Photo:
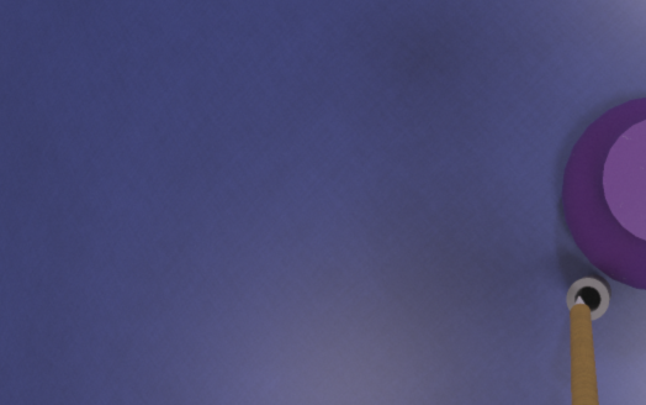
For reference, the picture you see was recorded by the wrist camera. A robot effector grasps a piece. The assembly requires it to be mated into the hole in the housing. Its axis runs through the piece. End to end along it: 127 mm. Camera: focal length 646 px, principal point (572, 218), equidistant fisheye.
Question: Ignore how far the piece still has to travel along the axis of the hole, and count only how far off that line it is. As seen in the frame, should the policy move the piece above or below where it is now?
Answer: Below
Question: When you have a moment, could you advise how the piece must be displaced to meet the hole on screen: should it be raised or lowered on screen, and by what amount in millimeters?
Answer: Lowered, 1.4 mm
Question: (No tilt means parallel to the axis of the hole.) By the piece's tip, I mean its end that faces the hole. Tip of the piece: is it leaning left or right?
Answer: Left.
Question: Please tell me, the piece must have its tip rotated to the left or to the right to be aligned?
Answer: To the right.
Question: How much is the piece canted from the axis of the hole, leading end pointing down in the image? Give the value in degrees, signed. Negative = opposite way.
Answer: -18
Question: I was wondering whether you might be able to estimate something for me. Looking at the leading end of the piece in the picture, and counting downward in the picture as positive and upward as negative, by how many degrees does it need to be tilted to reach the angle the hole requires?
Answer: +18°
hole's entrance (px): (587, 299)
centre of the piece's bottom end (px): (579, 297)
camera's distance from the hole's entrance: 24.0 cm
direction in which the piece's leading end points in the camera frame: [-0.01, -0.26, 0.96]
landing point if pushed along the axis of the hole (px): (581, 295)
